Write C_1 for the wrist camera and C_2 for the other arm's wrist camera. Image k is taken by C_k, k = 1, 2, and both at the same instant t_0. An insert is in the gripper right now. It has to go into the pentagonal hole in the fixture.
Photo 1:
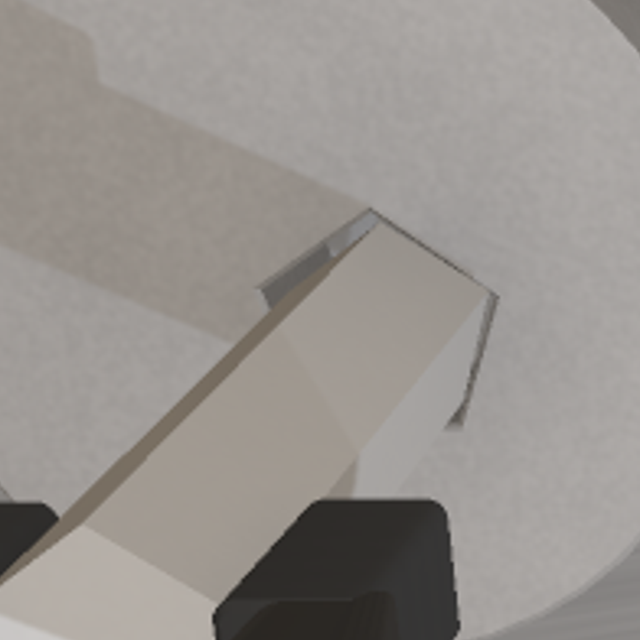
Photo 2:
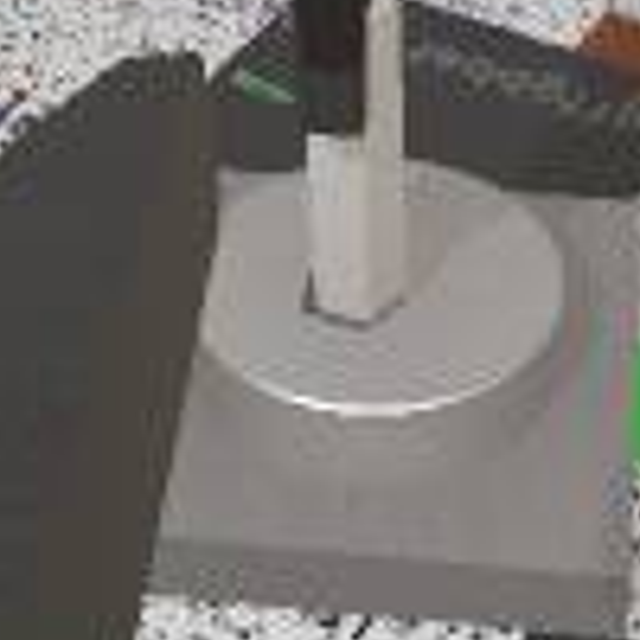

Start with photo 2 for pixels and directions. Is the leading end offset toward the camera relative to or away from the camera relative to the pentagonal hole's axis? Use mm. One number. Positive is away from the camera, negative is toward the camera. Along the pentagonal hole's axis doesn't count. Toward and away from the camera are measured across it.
-1.7
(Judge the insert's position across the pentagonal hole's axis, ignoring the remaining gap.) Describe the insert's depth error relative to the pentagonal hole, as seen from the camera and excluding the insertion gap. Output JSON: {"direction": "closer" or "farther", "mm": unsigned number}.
{"direction": "closer", "mm": 1.7}
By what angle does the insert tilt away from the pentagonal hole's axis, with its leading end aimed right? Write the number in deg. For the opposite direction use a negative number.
2
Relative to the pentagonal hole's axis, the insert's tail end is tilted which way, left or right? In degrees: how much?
left, 2°
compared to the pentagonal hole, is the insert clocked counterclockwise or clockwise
counterclockwise
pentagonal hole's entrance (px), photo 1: (378, 330)
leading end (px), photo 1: (392, 322)
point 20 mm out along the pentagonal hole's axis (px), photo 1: (284, 427)
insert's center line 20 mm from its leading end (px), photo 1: (300, 427)
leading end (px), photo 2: (358, 290)
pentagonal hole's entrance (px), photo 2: (351, 291)
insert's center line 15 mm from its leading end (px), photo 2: (355, 211)
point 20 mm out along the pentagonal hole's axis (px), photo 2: (350, 186)
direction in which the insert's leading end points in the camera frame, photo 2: [0.01, 0.82, 0.57]
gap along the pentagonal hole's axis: 1.8 mm
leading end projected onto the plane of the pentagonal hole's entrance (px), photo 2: (358, 299)
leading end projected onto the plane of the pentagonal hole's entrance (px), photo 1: (400, 314)
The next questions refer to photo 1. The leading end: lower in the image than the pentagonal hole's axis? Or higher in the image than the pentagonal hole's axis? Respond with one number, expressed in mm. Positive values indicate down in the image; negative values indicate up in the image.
-1.2
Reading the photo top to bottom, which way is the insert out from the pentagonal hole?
Toward the top
